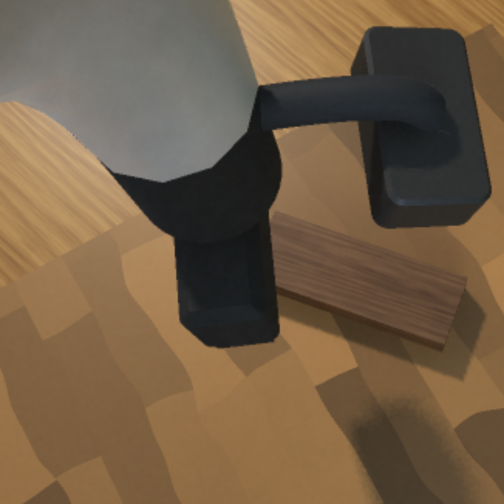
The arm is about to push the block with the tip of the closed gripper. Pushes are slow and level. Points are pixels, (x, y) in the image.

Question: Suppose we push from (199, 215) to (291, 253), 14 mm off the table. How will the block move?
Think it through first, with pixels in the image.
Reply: In the image, it goes mostly right.
The center of mass is at (359, 281).
The push's line passes through the center of mass.
Pushing right, through the center of mass, slides it with almost no turn.
Answer: It slides along with almost no turn.
